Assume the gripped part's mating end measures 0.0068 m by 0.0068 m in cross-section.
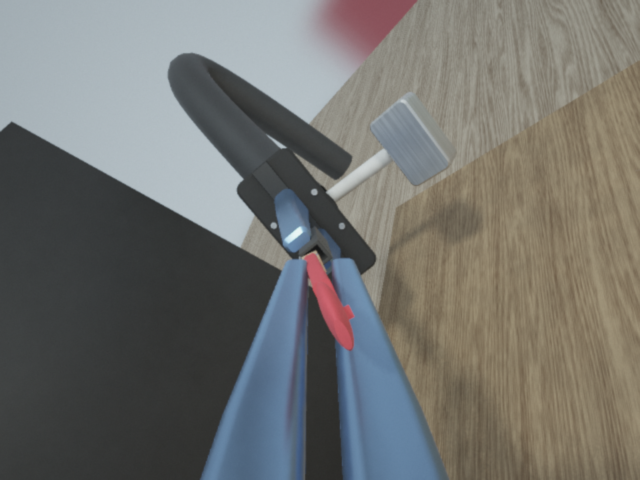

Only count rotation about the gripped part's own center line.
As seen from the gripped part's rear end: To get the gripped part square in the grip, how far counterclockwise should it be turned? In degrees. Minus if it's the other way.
-24
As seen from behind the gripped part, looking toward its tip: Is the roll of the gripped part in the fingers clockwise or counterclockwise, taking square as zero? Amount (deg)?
counterclockwise, 24°
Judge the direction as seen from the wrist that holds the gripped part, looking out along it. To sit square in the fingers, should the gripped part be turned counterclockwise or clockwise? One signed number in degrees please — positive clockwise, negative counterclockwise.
24
